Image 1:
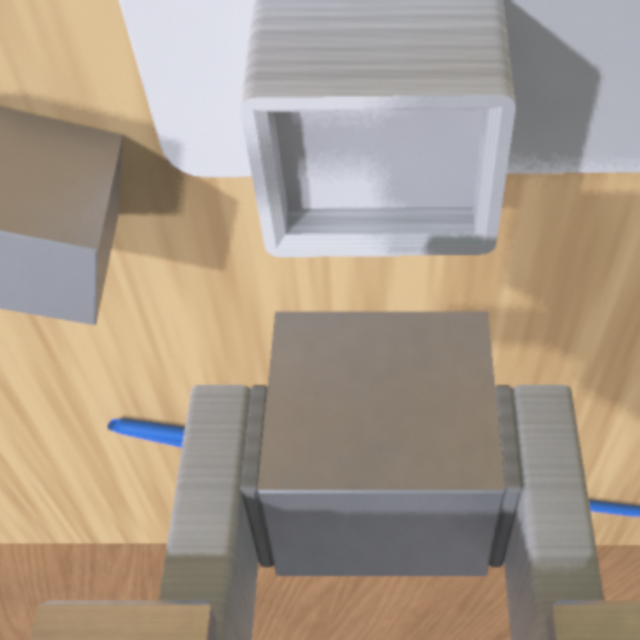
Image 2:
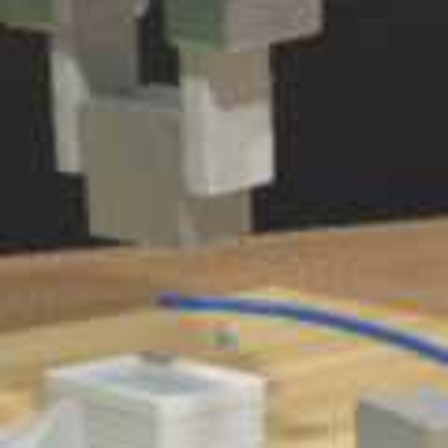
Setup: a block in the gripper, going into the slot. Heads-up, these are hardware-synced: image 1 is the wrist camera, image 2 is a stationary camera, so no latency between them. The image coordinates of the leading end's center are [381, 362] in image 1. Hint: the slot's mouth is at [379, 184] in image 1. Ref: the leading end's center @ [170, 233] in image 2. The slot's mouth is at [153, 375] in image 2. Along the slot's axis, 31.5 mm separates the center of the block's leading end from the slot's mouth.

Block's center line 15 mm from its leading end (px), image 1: [381, 443]
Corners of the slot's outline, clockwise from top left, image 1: [266, 119], [489, 116], [475, 239], [285, 241]
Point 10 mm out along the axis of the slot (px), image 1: [379, 229]
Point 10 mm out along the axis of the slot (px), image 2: [153, 331]
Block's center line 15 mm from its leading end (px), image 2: [166, 166]
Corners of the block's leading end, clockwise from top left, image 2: [90, 234], [160, 215], [251, 231], [181, 252]
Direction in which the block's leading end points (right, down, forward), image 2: [0.06, 0.93, 0.35]
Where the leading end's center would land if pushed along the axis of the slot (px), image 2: [169, 372]
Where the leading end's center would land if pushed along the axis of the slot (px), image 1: [381, 208]
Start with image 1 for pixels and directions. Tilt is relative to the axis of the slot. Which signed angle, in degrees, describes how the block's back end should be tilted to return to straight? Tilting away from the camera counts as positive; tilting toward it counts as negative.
+5°
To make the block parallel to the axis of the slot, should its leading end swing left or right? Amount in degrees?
0°
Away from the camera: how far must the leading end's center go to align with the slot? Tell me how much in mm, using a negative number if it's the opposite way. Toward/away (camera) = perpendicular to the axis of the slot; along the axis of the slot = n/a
-5.2
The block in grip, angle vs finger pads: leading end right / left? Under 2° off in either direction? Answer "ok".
ok
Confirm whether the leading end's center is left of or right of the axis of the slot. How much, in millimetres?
0.4 mm right
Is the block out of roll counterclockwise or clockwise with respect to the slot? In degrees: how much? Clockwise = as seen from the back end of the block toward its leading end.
1° clockwise
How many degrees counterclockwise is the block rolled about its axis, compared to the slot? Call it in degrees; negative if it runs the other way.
-1
